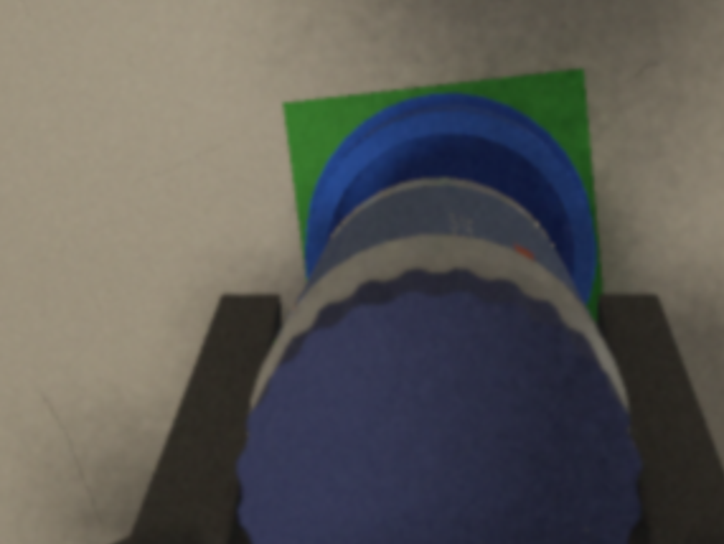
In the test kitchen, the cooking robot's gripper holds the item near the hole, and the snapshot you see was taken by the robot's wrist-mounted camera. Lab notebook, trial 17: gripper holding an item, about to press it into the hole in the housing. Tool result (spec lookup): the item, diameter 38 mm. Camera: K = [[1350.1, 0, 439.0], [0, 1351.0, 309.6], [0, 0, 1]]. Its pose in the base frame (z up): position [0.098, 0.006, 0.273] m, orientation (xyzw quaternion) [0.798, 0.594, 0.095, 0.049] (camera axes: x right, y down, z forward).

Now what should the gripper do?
It's lined up and straight, so push it straight in.

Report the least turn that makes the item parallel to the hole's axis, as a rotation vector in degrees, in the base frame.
[0, 0, 0]

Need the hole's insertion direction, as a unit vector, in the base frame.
[0.02, 0.09, -1.00]

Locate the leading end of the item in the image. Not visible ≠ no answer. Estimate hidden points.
(439,303)

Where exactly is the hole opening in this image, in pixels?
(450,258)

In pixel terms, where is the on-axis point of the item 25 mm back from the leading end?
(439,340)

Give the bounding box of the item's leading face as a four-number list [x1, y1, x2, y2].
[326, 190, 552, 412]

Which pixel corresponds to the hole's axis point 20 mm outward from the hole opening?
(450,277)

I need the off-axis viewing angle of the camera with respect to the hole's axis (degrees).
9

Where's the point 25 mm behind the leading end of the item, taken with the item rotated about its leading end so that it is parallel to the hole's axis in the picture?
(439,340)

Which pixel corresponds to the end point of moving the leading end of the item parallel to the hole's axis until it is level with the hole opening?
(439,255)
